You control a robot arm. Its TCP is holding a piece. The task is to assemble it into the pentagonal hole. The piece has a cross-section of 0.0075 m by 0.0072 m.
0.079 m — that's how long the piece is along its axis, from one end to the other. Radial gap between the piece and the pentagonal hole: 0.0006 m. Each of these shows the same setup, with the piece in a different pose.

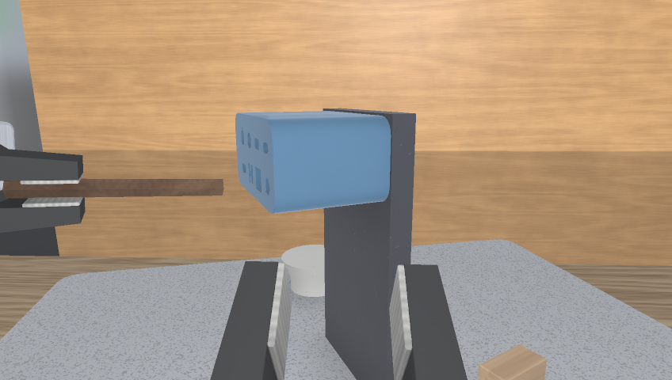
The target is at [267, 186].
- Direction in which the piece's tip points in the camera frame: [0.92, -0.01, 0.40]

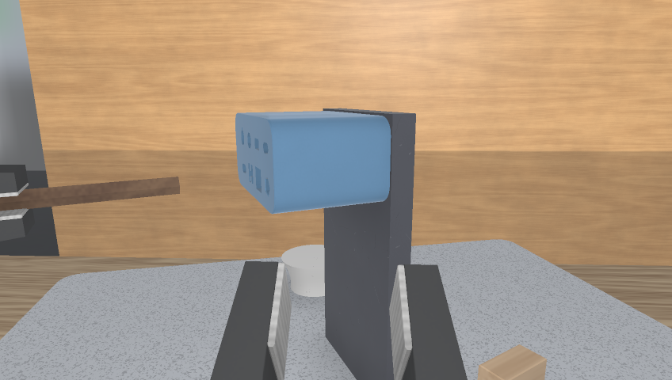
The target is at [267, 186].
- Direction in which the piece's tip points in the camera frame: [0.90, -0.10, 0.43]

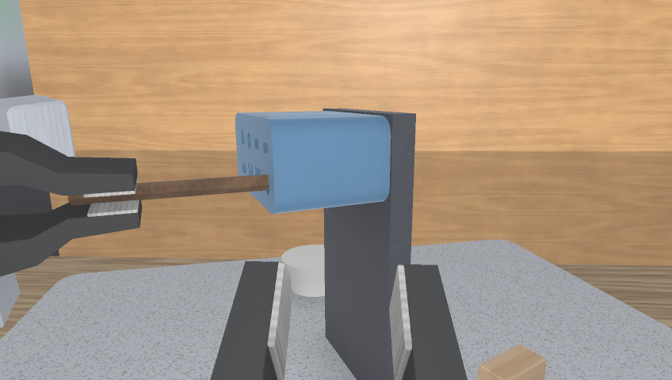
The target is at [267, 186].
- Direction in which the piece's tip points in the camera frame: [0.94, -0.08, 0.34]

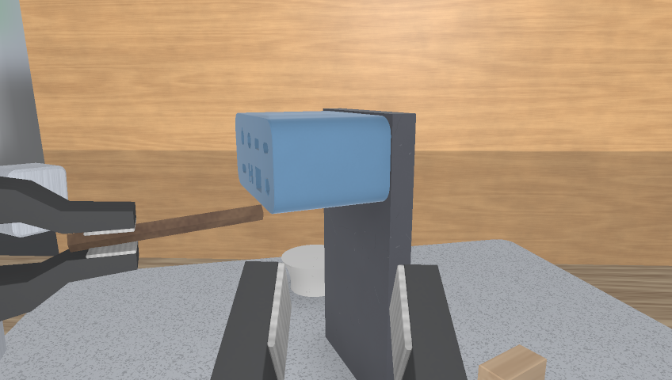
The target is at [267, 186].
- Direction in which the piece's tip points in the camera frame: [0.91, -0.14, 0.38]

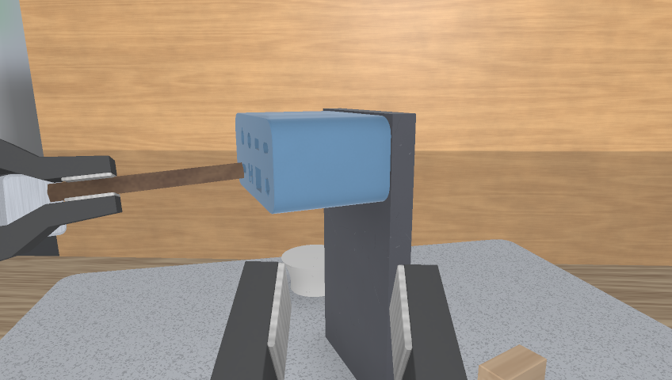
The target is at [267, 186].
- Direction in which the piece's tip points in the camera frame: [0.92, -0.14, 0.36]

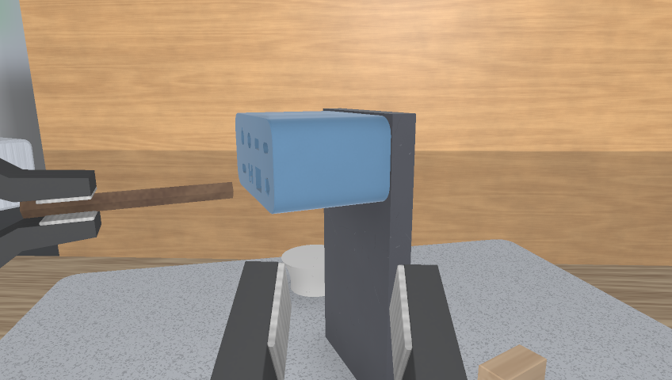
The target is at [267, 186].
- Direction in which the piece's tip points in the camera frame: [0.92, -0.09, 0.38]
